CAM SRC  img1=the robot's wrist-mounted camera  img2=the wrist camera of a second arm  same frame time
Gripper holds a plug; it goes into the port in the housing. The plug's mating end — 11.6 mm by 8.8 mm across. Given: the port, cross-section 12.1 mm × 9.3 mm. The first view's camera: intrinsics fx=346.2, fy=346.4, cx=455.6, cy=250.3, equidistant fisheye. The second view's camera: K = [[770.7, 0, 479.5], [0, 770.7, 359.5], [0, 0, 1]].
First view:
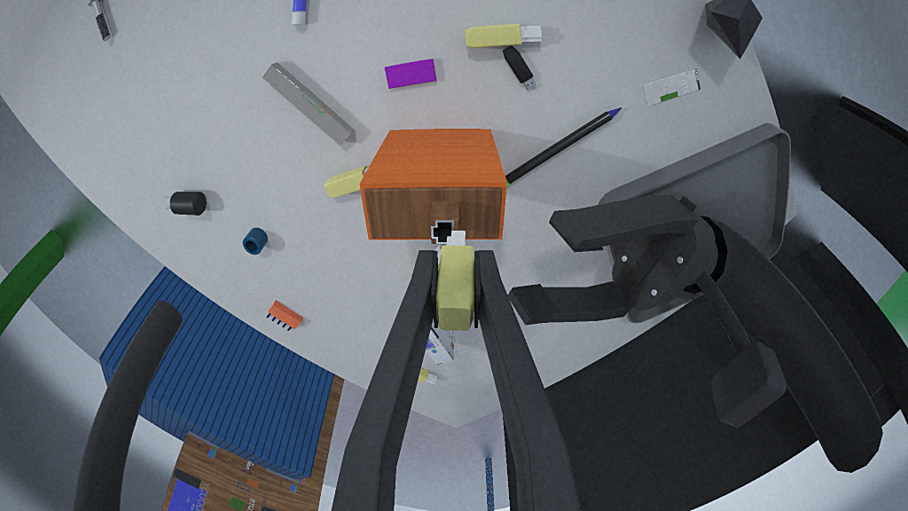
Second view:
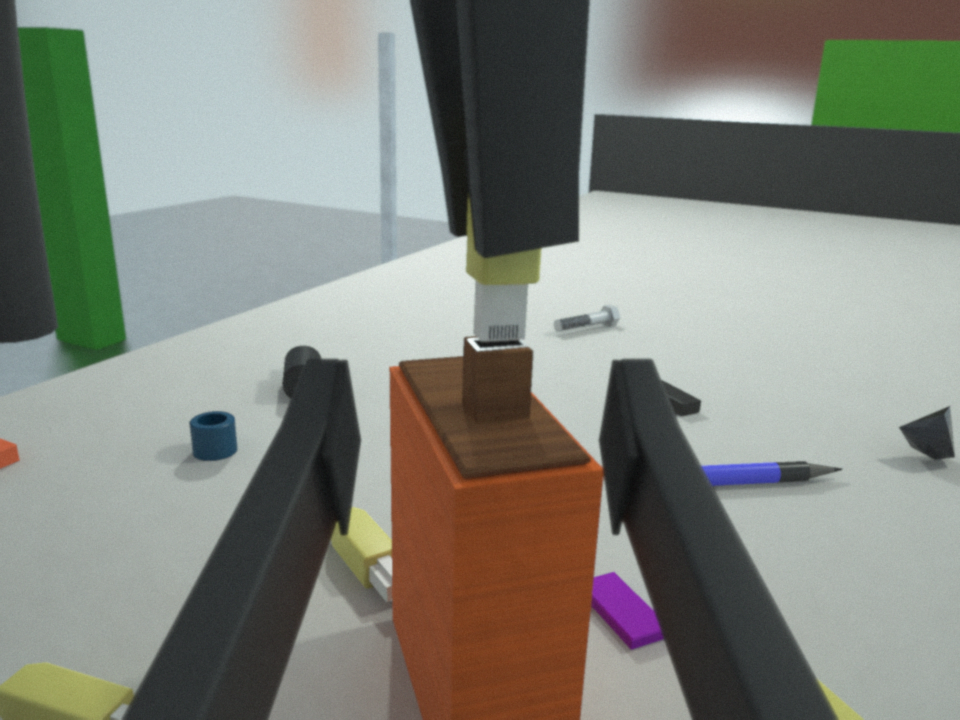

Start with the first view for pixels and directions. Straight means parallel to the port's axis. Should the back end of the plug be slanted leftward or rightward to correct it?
It should be slanted rightward.
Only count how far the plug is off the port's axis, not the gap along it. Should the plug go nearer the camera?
Yes
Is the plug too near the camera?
No
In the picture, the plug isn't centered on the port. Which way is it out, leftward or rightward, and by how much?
Rightward, 6.9 mm
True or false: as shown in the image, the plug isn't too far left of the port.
True
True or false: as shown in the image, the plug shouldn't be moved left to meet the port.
False
